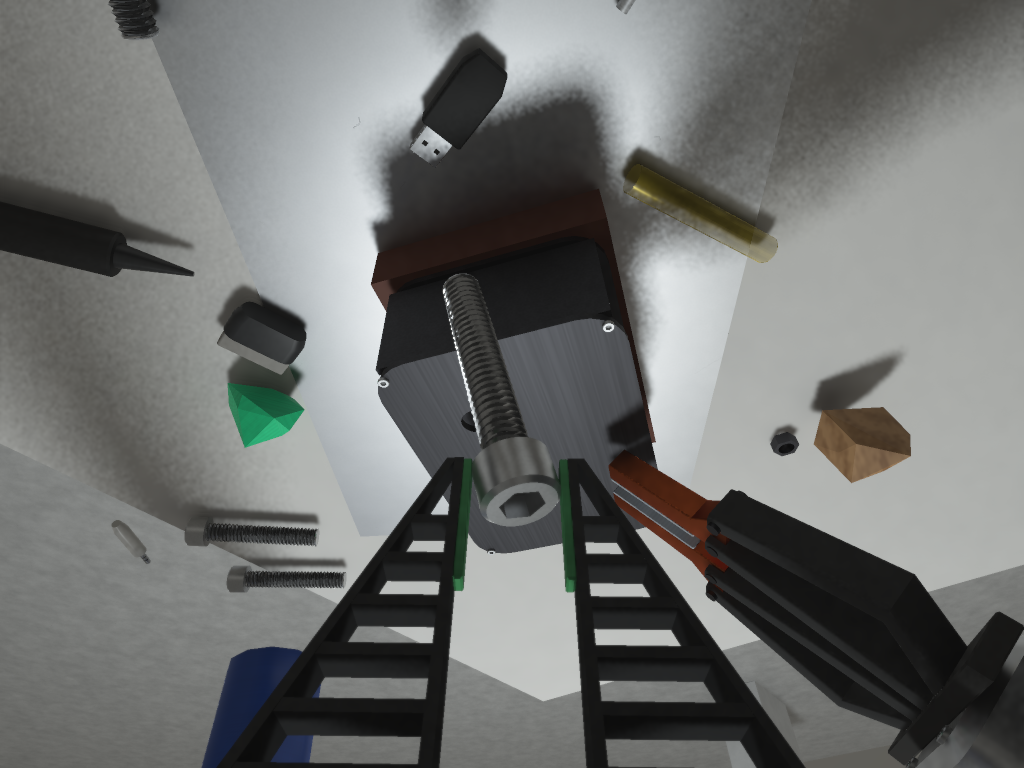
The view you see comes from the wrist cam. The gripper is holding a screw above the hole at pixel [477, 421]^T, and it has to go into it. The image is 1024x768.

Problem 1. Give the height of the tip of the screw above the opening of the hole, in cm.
0.3 cm
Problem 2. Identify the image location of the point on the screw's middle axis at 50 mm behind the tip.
(493, 404)
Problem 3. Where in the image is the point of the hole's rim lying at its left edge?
(461, 421)
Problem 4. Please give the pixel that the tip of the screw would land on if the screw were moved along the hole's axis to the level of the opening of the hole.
(461, 283)
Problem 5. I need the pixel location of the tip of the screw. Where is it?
(460, 288)
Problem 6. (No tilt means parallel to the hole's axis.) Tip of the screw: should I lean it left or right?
Right.
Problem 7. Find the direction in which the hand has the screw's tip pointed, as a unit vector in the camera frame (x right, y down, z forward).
[-0.22, -0.70, 0.68]
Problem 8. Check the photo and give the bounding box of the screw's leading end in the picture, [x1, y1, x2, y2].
[442, 272, 479, 303]
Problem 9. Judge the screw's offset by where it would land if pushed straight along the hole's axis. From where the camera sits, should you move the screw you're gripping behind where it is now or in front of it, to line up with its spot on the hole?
Behind
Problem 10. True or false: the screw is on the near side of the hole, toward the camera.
True
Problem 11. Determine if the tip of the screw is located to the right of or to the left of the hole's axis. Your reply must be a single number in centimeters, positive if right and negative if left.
-0.7
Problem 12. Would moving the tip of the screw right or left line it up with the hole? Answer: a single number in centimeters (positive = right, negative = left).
0.7
